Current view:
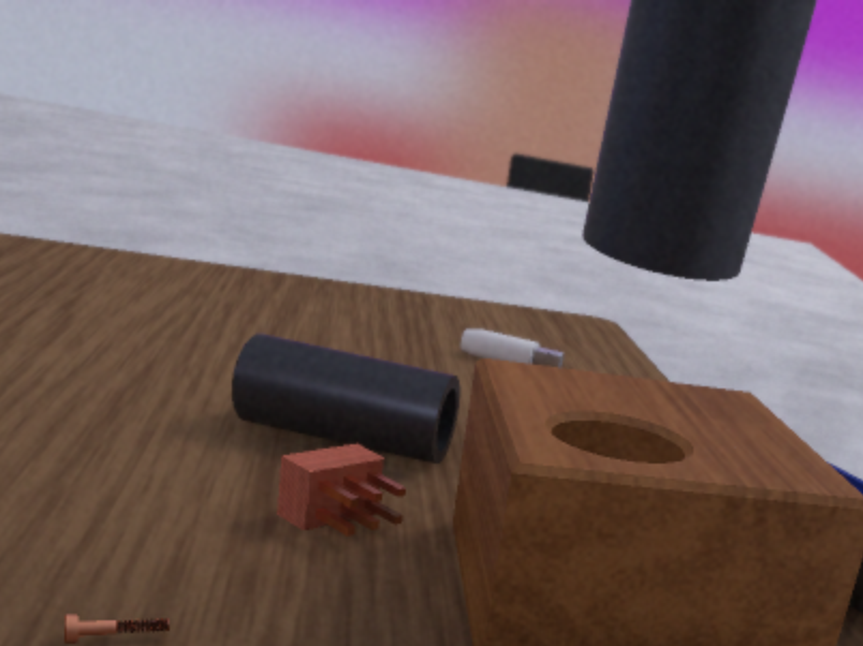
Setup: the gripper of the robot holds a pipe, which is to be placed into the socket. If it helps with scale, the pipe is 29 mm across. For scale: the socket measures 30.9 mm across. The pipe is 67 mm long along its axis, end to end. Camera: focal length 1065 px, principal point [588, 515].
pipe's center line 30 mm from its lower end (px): [704, 76]
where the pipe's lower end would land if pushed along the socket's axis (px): [613, 489]
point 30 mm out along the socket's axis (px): [645, 305]

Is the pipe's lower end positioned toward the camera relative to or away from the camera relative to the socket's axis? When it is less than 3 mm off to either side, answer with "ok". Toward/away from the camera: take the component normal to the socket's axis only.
toward
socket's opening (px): [619, 435]

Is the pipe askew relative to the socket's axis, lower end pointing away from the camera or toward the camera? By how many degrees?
away, 7°

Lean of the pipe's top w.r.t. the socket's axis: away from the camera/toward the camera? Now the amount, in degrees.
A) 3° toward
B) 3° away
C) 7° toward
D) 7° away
C

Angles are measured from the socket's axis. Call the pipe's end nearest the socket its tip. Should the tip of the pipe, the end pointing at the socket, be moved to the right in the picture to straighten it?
Yes

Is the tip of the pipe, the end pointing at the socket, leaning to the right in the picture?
No
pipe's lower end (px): [661, 252]
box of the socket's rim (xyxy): [552, 413, 685, 460]
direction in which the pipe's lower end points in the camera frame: [-0.21, 0.86, 0.47]
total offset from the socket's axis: 36 mm
